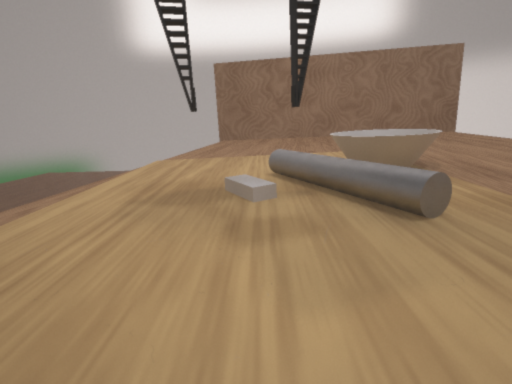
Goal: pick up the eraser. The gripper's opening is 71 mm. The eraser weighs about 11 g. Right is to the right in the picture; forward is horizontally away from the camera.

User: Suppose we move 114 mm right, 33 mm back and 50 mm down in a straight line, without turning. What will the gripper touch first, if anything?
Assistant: Nothing
